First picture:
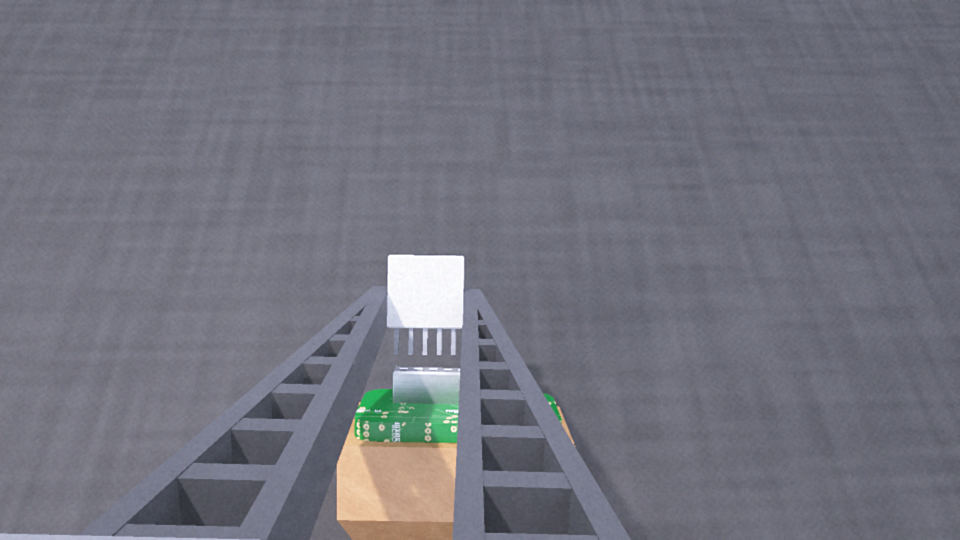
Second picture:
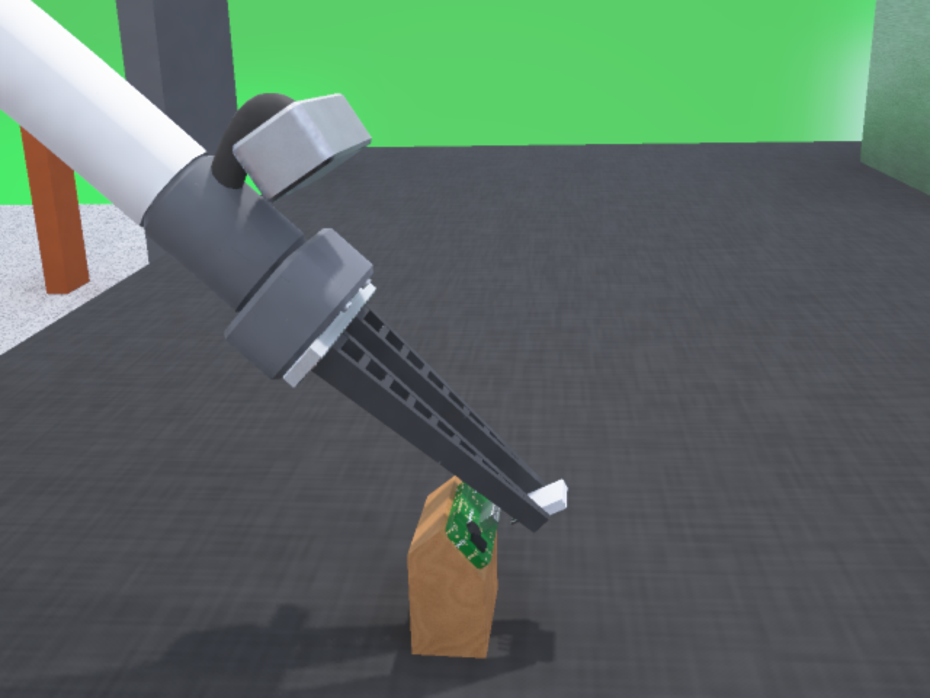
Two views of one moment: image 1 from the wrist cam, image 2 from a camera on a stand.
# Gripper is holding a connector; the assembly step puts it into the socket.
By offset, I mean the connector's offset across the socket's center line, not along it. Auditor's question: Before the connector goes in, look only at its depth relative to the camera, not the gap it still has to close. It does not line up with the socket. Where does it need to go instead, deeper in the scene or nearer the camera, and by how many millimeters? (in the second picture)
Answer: Nearer the camera, 5 mm

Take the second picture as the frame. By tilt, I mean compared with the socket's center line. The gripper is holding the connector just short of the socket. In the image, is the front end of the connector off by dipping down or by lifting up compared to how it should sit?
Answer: up

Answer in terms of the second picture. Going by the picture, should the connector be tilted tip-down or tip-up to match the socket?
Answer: tip-down

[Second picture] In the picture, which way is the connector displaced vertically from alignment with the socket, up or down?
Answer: Down

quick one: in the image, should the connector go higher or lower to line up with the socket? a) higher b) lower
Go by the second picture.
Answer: a

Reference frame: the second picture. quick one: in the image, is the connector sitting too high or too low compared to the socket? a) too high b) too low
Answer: b

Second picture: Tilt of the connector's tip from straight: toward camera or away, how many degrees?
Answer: Toward, 5°

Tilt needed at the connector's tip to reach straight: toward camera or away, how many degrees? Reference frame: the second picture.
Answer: Away, 5°
